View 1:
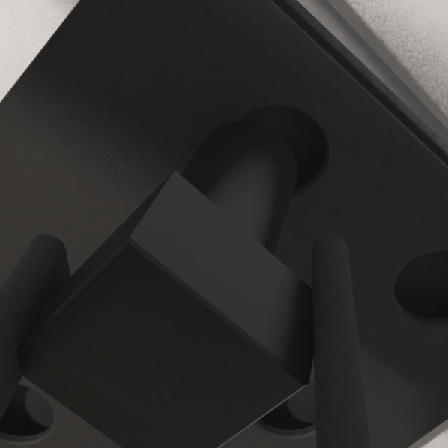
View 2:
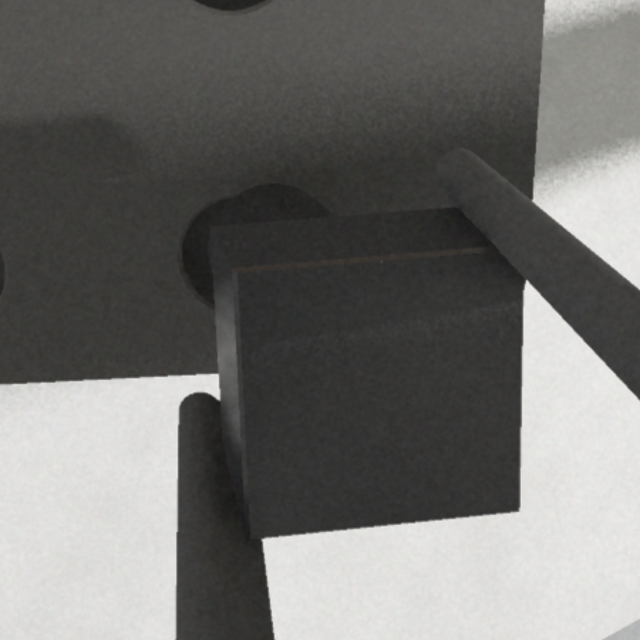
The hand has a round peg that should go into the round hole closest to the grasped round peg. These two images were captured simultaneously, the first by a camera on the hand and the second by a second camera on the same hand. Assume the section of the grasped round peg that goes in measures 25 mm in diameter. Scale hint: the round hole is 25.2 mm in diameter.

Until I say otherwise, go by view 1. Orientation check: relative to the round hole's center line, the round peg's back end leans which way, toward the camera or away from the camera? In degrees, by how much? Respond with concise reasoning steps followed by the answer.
Tip at (246, 169)
50 mm back along its center line: (191, 288)
If it were straight, that would be at (228, 288)
The difference has a component of 5.2 px away from the camera
At about 4.59 px/mm, that's 5.2 / 4.59 = 1.1 mm
Its back end leans asin(1.1 / 50) = 1° that way, so its tip points toward the camera
So: away, 1 degree

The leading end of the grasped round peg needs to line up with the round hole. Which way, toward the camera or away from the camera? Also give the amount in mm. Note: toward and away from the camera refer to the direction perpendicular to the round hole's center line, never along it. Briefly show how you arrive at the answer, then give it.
View 1: tip at (246, 169), round hole at (277, 152)
View 2: tip at (271, 247), round hole at (242, 255)
Let g be the gap along the axis, d the offset away from view 1's camera, and s the offset to the right in view 1
s ≈ -7.2 mm
In view 1 it looks 4.5 mm out along the axis: 0.41 g + 0.91 d + 0.05 s = 4.5
In view 2 it looks -0.7 mm out along the axis: 0.35 g - 0.82 d + 0.46 s = -0.7
Solving: g = 9.7 mm, d = 1.0 mm
So: toward, 1.0 mm

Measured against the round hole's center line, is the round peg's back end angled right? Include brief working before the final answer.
Tip at (246, 169)
50 mm back along its center line: (191, 288)
If it were straight, that would be at (228, 288)
The difference has a component of 37.2 px left
At about 5.61 px/mm, that's 37.2 / 5.61 = 6.6 mm
Its back end leans asin(6.6 / 50) = 8° that way, so its tip points right
So: no

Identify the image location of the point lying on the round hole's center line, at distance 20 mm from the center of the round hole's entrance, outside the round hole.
(275, 188)

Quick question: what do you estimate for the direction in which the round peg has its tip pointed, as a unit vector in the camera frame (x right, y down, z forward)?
[0.13, -0.47, 0.87]

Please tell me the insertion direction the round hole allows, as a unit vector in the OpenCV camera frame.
[0.00, -0.47, 0.88]

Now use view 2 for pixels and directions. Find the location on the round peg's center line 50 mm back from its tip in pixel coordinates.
(335, 332)

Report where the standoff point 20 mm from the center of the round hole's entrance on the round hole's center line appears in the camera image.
(249, 293)

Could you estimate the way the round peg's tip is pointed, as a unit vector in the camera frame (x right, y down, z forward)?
[-0.09, -0.21, 0.97]

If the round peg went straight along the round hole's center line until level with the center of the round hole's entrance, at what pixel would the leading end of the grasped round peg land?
(267, 231)

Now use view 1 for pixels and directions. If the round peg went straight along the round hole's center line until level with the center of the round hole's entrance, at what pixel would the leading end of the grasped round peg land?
(249, 153)

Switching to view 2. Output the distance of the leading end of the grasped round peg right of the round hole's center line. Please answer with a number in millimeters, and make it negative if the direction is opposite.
+6.0

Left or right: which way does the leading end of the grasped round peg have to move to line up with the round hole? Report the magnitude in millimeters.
left, 6.0 mm

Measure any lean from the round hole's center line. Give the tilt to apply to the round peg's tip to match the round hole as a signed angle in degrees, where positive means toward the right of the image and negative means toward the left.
+6°

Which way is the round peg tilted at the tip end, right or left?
Left
